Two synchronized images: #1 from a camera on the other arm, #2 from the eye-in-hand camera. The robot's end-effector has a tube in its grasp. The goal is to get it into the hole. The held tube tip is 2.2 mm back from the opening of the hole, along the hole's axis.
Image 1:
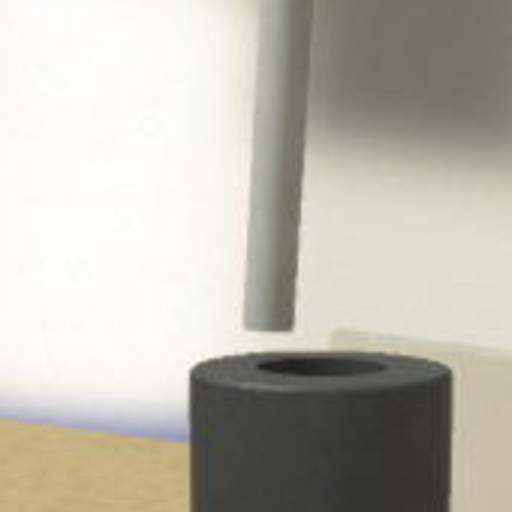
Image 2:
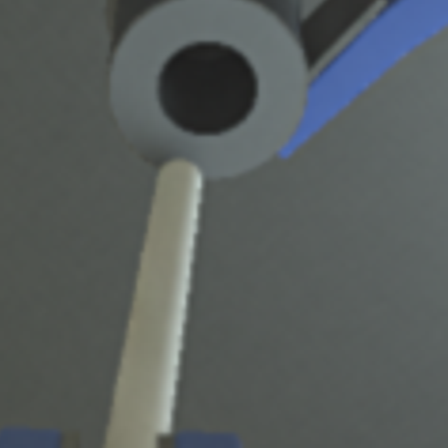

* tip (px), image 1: [267, 330]
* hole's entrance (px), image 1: [321, 366]
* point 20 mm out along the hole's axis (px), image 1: [323, 147]
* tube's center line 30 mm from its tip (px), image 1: [285, 23]
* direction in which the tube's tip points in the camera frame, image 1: [-0.07, 0.99, 0.13]
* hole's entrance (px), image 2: [207, 89]
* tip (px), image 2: [179, 179]
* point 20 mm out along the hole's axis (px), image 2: [210, 149]
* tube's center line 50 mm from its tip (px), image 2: [148, 373]
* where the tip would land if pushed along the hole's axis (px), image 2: [179, 173]
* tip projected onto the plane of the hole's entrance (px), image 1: [267, 351]
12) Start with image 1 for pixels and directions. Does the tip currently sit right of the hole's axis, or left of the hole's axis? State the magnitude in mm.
left, 5.2 mm
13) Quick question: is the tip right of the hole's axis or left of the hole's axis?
left
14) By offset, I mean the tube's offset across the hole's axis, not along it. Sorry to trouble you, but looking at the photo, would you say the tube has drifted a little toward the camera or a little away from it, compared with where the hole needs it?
away
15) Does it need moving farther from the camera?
No.
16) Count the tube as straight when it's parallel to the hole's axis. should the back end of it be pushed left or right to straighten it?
left
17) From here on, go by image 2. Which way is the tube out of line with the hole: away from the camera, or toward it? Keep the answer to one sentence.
It is out of line away from the camera.
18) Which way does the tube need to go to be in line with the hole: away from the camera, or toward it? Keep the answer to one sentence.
It needs to go toward the camera.
